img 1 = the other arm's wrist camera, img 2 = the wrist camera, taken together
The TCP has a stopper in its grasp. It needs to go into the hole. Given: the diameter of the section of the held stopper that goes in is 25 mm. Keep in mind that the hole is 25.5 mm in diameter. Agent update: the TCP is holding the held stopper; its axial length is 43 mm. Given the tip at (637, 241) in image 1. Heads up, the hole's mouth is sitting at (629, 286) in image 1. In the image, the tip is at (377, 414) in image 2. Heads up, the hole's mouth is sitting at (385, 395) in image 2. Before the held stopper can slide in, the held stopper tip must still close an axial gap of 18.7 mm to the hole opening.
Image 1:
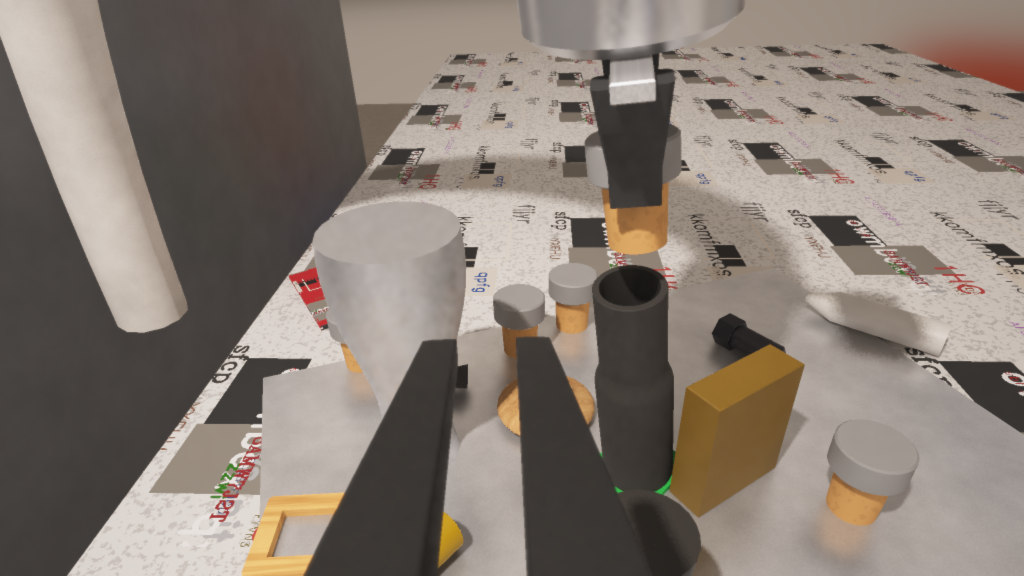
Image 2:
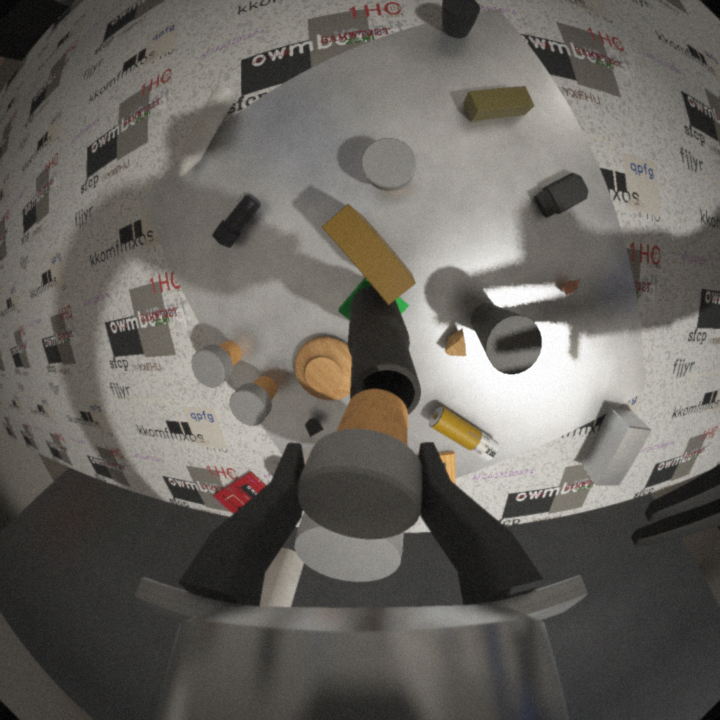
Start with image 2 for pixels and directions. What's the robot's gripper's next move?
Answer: Swing the stopper's rear end 10 deg right, pivoting on its tip. Shift the stopper 4.3 mm right and 4.4 mm to the far side. Then push it straight in.
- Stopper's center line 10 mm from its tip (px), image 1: (636, 218)
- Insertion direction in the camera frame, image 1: [0.16, 0.77, 0.62]
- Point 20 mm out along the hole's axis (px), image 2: (389, 424)
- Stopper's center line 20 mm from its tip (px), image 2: (369, 452)
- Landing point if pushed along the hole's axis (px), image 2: (374, 388)
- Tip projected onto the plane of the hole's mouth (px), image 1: (638, 279)
